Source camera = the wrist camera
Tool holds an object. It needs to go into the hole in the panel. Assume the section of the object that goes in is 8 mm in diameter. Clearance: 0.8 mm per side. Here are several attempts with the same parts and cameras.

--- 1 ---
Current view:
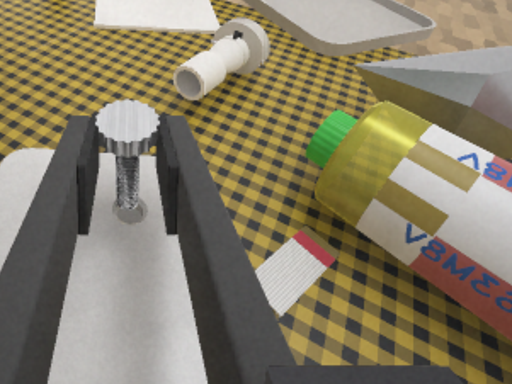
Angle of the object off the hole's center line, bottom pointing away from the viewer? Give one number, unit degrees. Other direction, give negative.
0.5

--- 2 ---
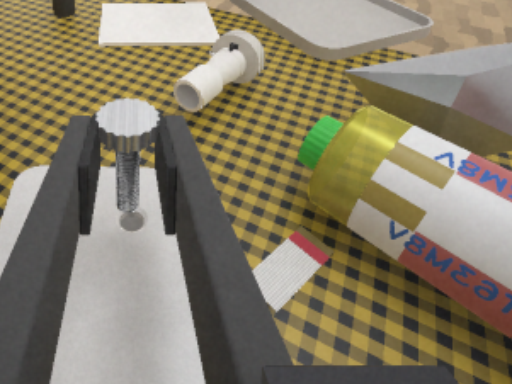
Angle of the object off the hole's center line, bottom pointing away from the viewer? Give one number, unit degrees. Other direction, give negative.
-3.3

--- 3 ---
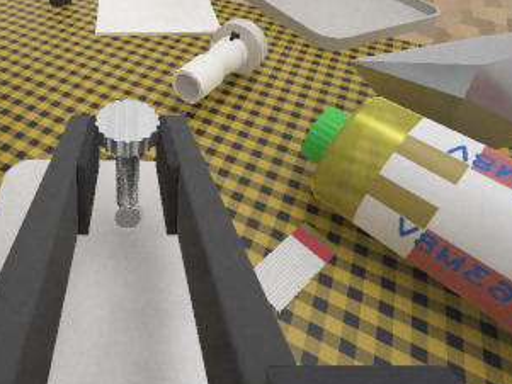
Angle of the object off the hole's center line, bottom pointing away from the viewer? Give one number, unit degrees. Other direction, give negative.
0.0

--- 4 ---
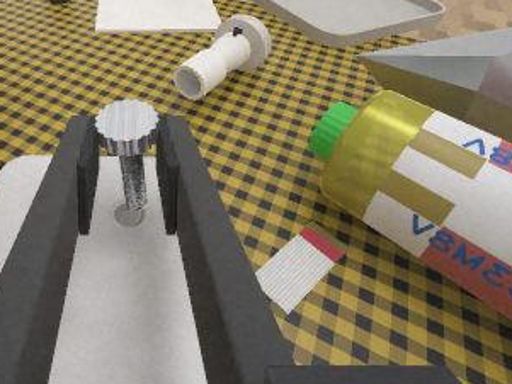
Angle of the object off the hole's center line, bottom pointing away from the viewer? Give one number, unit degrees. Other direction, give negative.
-0.3

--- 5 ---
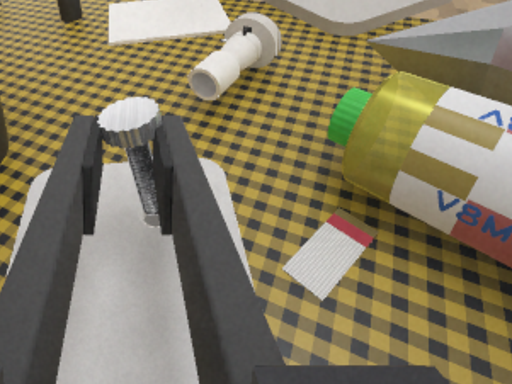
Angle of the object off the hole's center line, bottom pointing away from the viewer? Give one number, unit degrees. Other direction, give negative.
-7.8

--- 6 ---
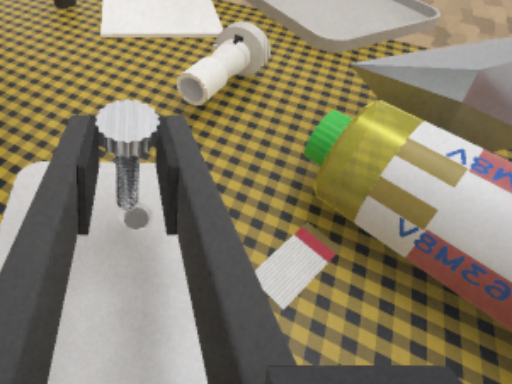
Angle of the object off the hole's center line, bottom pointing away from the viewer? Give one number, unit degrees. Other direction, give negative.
-0.3

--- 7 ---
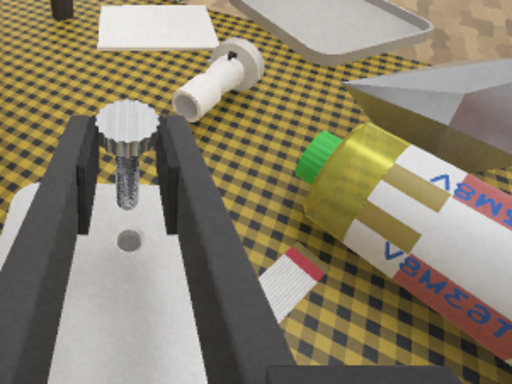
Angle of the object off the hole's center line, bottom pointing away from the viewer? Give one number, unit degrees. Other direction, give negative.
-0.1

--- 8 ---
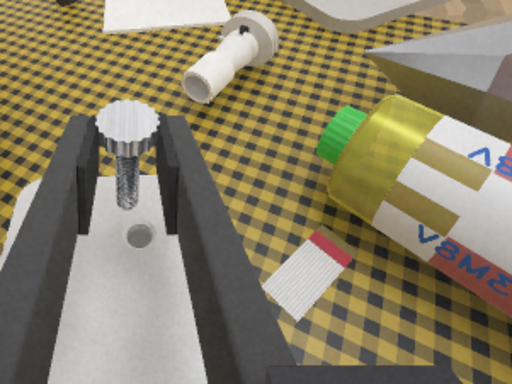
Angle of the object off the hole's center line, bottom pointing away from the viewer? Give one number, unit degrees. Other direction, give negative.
-2.8
